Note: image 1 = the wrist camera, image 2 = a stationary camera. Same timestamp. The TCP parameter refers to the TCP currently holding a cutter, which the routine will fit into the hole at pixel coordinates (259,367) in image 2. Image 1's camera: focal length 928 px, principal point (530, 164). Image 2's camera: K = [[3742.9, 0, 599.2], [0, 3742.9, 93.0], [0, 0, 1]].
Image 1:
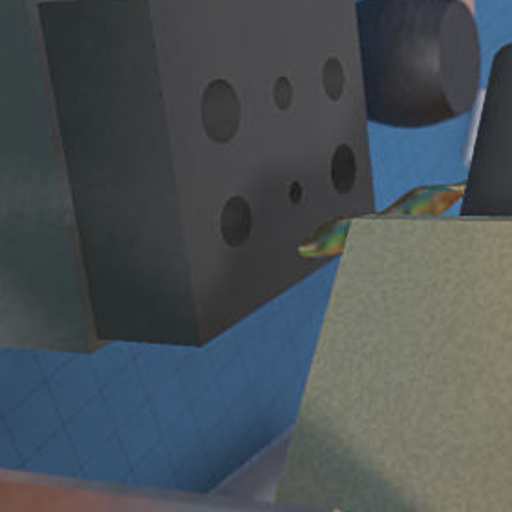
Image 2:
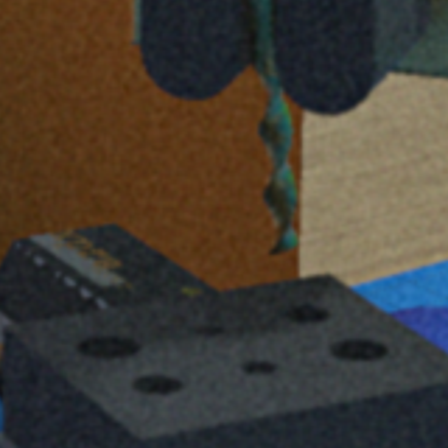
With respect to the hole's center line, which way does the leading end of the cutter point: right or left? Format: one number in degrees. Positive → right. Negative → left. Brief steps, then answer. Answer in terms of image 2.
Leading end at (283, 247)
30 mm back along its center line: (269, 67)
If it were straight, that would be at (288, 23)
The difference has a component of 17.8 px left
At about 8.04 px/mm, that's 17.8 / 8.04 = 2.2 mm
Its tail end leans asin(2.2 / 30) = 4° that way, so its leading end points right
=> 4

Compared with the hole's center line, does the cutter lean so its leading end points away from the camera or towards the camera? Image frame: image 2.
Away

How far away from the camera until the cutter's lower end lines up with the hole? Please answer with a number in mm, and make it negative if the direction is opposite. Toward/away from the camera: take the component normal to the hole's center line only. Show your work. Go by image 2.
Image 2: leading end at (283, 247), hole at (259, 367)
Image 1: leading end at (305, 248), hole at (283, 93)
Let g be the gap along the axis, d the offset away from image 2's camera, and s the offset to the right in image 2
s ≈ 2.7 mm
In image 2 it looks 15.5 mm out along the axis: 0.93 g + 0.37 d = 15.5
In image 1 it looks 19.2 mm across the axis (down is positive): 0.94 d - 0.33 s = 19.2
Solving: g = 8.2 mm, d = 21.4 mm
=> -21.4
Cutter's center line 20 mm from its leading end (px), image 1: (453, 192)
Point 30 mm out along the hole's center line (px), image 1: (493, 89)
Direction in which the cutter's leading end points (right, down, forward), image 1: [-0.93, 0.35, 0.12]
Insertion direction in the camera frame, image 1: [-0.95, -0.01, 0.30]
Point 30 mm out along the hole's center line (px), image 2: (264, 137)
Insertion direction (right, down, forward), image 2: [-0.05, 0.95, 0.30]
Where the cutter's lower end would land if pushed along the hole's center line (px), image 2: (281, 307)
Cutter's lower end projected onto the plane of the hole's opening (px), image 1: (247, 245)

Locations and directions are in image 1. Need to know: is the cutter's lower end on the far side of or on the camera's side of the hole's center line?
Camera's side

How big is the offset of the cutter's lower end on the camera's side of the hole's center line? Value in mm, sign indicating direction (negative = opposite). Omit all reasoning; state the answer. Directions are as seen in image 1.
7.8
